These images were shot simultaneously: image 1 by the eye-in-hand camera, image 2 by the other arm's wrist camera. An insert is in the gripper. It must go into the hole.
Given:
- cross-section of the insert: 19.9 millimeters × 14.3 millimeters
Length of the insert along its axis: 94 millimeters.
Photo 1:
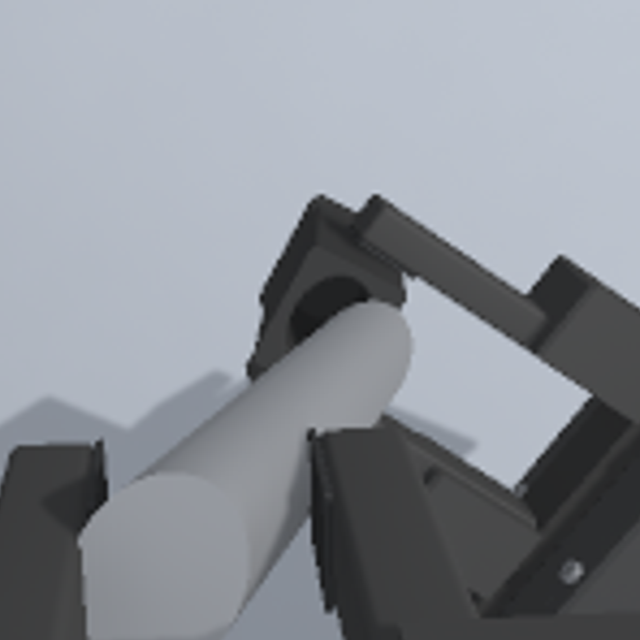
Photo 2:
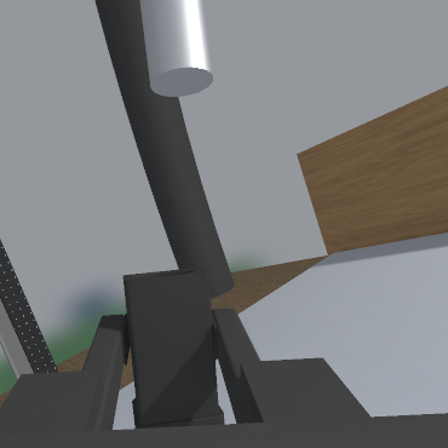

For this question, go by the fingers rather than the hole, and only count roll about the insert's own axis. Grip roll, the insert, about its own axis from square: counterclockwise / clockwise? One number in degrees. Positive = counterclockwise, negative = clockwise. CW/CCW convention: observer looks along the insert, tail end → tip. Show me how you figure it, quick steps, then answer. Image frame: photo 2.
Across its tip, its midline runs from (150, 85) to (212, 80)
Square in the fingers, that would run from (156, 73) to (204, 91)
So it's rolled about 33° clockwise
=> -33
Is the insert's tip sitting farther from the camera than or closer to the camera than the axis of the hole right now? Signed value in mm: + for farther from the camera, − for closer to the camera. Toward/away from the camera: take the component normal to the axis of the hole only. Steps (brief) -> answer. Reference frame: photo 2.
Photo 2: tip at (181, 82), hole at (163, 273)
Photo 1: tip at (357, 363), hole at (328, 327)
Let g be the gap along the axis, d the offset away from photo 2's camera, and s the offset to the right in photo 2
s ≈ 11.2 mm
In photo 2 it looks 58.9 mm out along the axis: 1.0 g + 0.09 d = 58.9
In photo 1 it looks 4.5 mm across the axis (right is positive): -0.81 d + 0.59 s = 4.5
Solving: g = 58.7 mm, d = 2.6 mm
=> 2.6
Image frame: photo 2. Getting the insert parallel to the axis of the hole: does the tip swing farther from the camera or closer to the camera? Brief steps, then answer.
Tip at (181, 82)
20 mm back along its center line: (174, 22)
If it were straight, that would be at (176, 13)
The difference has a component of 7.6 px farther from the camera
At about 1.88 px/mm, that's 7.6 / 1.88 = 4.0 mm
Its tail end leans asin(4.0 / 20) = 12° that way, so its tip points closer to the camera
=> farther
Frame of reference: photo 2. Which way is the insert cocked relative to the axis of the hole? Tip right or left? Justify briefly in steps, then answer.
Tip at (181, 82)
20 mm back along its center line: (174, 22)
If it were straight, that would be at (176, 13)
The difference has a component of 2.6 px left
At about 3.24 px/mm, that's 2.6 / 3.24 = 0.8 mm
Its tail end leans asin(0.8 / 20) = 2° that way, so its tip points right
=> right
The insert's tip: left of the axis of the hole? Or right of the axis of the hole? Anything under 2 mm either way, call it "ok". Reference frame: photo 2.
right
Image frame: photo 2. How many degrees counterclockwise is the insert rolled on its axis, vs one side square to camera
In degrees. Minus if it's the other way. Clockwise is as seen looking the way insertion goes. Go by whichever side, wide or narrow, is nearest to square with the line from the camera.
12
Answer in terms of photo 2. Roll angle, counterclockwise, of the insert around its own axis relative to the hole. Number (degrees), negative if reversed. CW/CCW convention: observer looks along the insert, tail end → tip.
-2
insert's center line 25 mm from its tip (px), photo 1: (324, 399)
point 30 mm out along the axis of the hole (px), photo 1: (327, 372)
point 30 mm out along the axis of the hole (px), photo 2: (154, 180)
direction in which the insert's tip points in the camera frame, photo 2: [0.12, 0.99, -0.07]
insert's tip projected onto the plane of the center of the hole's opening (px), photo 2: (196, 270)
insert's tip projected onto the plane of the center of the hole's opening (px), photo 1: (354, 274)
